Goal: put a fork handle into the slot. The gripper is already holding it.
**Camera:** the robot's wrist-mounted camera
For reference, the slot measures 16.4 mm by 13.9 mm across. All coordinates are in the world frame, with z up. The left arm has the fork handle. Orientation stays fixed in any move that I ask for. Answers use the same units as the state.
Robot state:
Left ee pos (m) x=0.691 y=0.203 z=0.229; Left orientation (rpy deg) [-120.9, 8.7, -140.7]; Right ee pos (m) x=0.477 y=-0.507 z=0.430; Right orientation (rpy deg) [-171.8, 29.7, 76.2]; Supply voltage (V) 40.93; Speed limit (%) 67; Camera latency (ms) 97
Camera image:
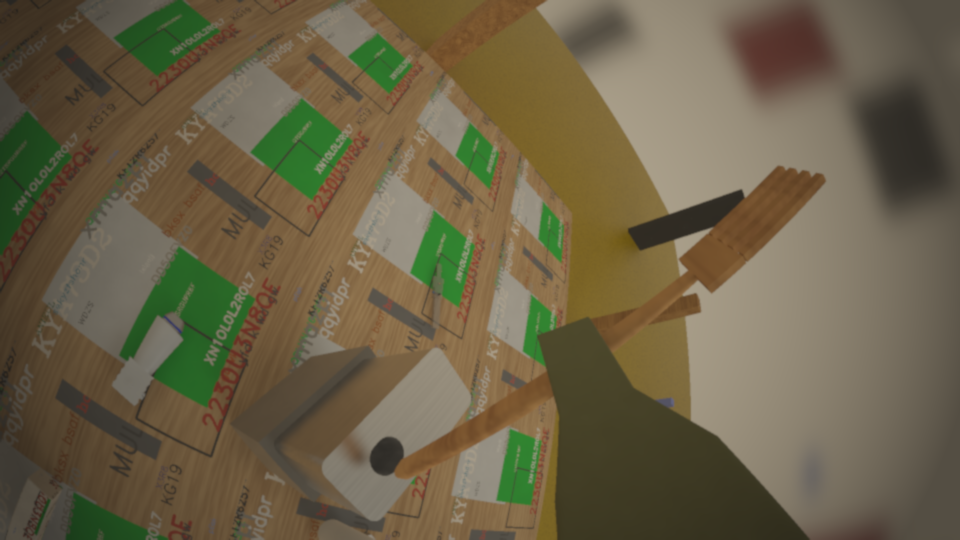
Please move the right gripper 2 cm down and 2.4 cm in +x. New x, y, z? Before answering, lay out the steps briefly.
Now at x=0.477 y=-0.507 z=0.430
Move by x=0.024 y=0.000 z=-0.020
x: 0.477 + 0.024 = 0.501
y: -0.507 + 0.000 = -0.507
z: 0.430 - 0.020 = 0.410
Answer: x=0.501 y=-0.507 z=0.410
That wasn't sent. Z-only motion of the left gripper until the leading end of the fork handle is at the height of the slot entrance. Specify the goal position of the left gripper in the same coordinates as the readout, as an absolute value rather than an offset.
x=0.691 y=0.203 z=0.216
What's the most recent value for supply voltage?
40.93 V
